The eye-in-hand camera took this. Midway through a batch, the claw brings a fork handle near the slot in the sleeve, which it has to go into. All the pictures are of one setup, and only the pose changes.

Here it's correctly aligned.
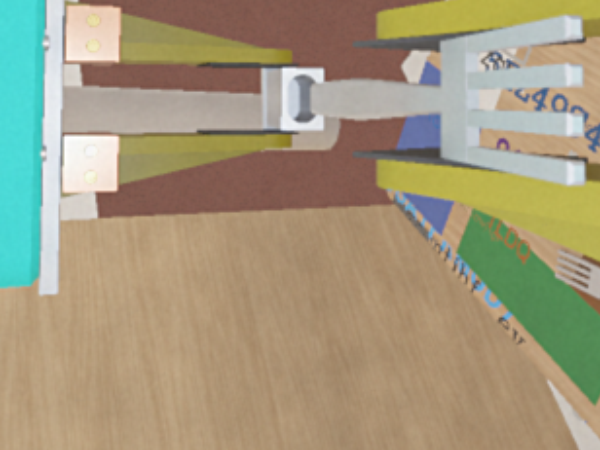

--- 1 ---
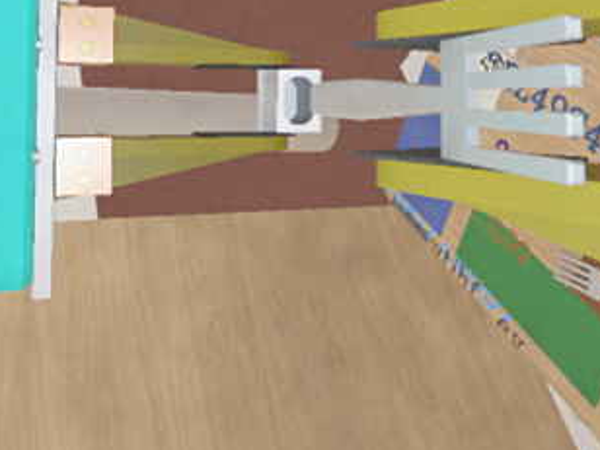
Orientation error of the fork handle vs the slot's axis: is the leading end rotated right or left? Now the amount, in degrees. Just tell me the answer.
0.0°
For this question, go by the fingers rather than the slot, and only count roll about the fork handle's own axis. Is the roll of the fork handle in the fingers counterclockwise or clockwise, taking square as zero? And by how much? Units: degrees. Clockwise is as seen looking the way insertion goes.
0.0°
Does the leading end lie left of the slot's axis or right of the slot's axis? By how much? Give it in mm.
Right, 1.7 mm
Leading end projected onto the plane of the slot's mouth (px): (304,98)
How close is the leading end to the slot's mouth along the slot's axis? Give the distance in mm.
Hard to tell from nearly end-on: about 3 to 28 mm. A look from the side would settle it.

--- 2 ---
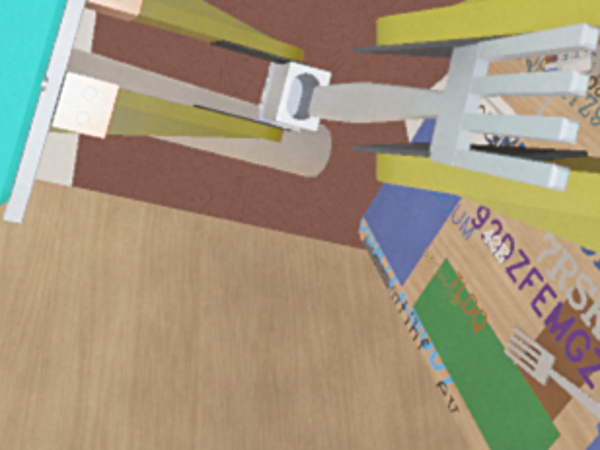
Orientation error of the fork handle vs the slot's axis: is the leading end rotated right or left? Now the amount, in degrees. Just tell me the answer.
0.0°
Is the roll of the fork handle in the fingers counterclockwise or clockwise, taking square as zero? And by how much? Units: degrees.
Clockwise, 14.4°
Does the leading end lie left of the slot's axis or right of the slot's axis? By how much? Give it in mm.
Left, 0.8 mm
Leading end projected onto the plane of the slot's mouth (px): (301,101)
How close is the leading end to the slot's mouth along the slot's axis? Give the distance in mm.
Hard to tell from nearly end-on: about 9 to 34 mm. A look from the side would settle it.

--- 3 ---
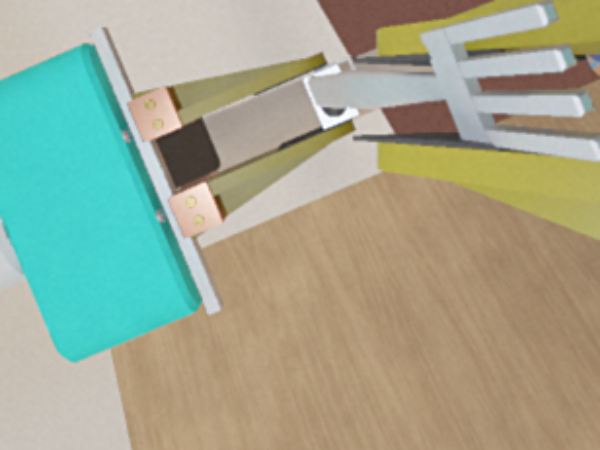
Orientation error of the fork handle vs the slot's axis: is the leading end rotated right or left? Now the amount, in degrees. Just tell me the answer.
Left, 20.3°
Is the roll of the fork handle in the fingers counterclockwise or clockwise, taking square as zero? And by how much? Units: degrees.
Counterclockwise, 22.7°
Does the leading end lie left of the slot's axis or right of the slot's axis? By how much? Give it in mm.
Right, 1.8 mm
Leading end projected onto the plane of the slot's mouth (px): (335,78)
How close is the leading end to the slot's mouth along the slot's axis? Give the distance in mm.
Hard to tell from nearly end-on: about 36 to 64 mm. A look from the side would settle it.

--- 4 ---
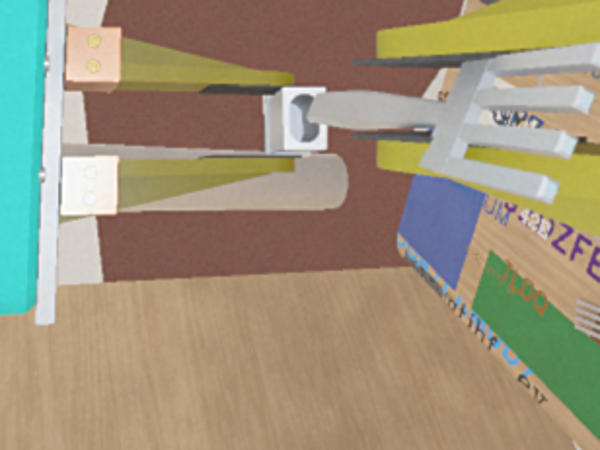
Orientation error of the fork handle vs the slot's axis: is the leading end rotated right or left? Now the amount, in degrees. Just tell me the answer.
Left, 0.8°
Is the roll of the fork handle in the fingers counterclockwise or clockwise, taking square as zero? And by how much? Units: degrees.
Clockwise, 24.7°
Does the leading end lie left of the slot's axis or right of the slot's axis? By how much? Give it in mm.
Left, 0.1 mm
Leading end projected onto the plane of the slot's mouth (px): (304,111)
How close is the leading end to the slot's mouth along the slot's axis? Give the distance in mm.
Hard to tell from nearly end-on: about 3 to 28 mm. A look from the side would settle it.

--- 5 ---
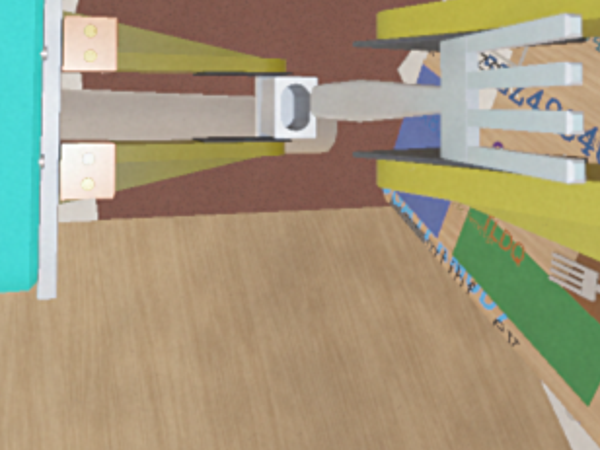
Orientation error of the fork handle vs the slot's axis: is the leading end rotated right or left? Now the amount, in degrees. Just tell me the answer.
0.0°
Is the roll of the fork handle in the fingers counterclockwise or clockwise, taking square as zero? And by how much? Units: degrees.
0.0°
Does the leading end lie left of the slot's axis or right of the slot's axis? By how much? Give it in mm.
Right, 1.4 mm
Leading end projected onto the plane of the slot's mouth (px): (299,101)
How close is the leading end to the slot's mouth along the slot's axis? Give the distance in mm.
Hard to tell from nearly end-on: about 11 to 37 mm. A look from the side would settle it.

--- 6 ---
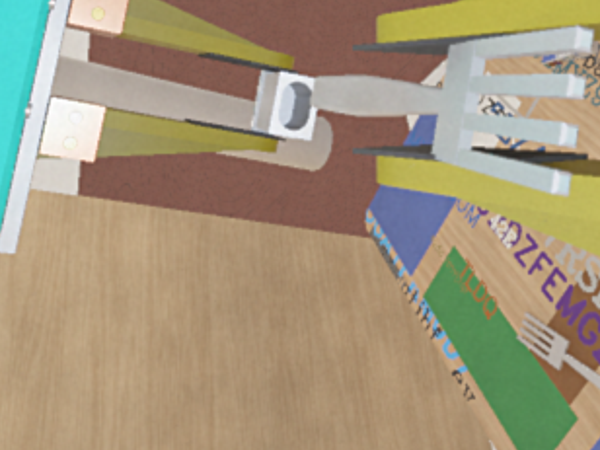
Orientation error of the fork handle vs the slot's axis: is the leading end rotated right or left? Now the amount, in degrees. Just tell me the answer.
Right, 0.2°
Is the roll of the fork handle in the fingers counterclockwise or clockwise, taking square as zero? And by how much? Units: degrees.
Clockwise, 10.0°
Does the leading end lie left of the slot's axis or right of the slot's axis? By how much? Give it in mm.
Right, 3.2 mm
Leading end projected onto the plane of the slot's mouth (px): (305,92)
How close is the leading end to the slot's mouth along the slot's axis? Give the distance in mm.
Hard to tell from nearly end-on: about 4 to 29 mm. A look from the side would settle it.

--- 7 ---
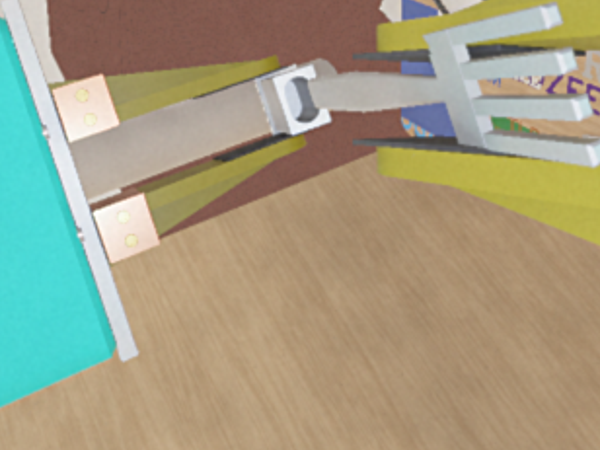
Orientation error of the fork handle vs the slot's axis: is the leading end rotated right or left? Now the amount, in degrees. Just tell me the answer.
0.0°
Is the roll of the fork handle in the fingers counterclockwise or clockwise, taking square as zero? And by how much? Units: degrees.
Counterclockwise, 19.1°
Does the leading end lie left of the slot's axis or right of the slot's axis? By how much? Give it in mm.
Left, 0.7 mm
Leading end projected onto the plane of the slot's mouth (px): (300,93)
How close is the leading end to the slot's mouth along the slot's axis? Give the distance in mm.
Hard to tell from nearly end-on: about 10 to 36 mm. A look from the side would settle it.
